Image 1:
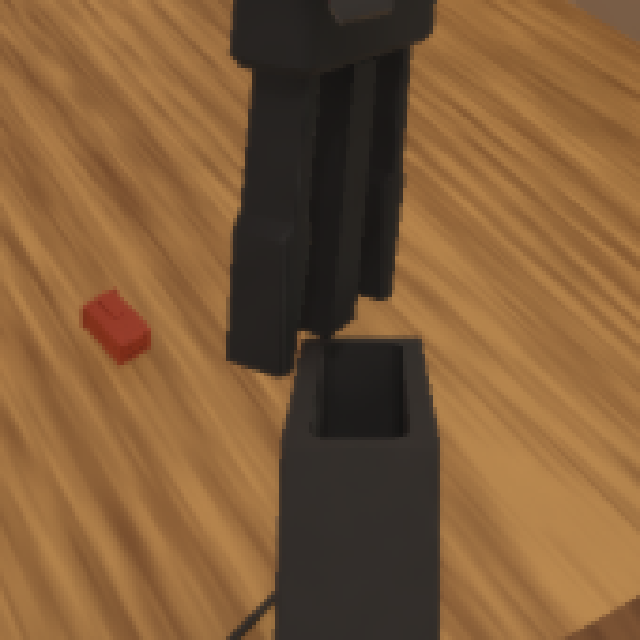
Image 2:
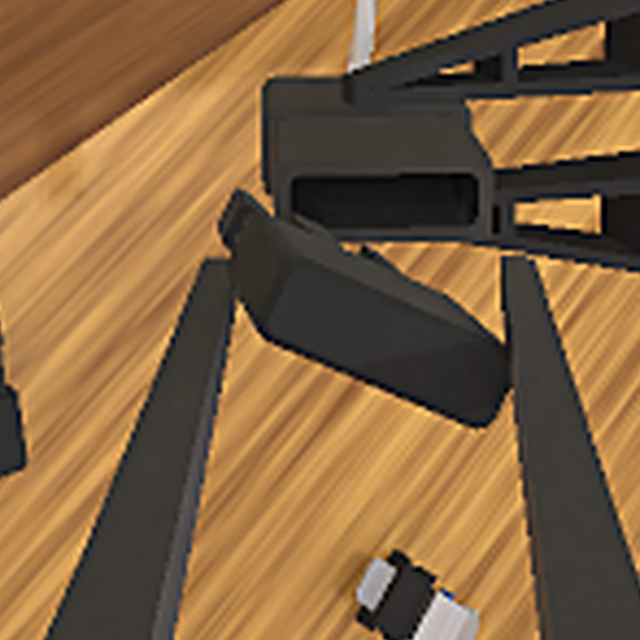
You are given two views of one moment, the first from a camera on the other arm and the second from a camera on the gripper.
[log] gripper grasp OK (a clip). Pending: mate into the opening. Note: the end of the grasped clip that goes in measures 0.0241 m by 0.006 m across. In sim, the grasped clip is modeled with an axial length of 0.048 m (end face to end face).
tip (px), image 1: (315, 324)
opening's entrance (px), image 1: (361, 384)
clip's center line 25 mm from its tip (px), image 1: (338, 57)
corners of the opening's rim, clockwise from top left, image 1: (322, 343), (401, 342), (411, 437), (309, 438)
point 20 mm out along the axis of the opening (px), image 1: (365, 133)
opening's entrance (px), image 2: (384, 201)
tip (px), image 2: (297, 239)
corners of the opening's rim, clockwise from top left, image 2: (290, 175), (478, 172), (477, 226), (289, 230)
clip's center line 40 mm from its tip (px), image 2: (372, 324)
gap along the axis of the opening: 1.8 mm
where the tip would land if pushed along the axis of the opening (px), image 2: (297, 235)
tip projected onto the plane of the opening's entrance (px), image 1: (314, 346)
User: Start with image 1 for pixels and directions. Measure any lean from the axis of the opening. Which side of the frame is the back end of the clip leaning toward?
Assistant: Right
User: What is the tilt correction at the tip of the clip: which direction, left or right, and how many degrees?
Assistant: Right, 4°
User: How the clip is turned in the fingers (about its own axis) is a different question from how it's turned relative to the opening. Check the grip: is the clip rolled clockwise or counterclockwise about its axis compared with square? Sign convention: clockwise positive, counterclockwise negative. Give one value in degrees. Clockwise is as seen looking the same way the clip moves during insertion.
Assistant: +27
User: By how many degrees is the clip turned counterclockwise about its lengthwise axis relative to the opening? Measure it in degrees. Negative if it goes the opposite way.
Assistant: -27
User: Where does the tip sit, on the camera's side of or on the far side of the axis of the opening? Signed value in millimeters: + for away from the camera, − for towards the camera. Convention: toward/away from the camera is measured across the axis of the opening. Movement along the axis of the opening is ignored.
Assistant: +11.9
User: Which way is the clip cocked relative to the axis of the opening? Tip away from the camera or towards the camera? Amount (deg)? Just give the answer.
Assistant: away, 10°
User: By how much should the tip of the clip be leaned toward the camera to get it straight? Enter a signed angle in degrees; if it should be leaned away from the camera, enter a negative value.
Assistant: 10°
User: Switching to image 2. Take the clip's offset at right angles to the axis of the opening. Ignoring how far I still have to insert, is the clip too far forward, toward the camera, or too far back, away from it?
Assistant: It's too far back.
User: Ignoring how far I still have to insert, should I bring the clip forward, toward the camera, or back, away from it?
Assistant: I should bring it forward.
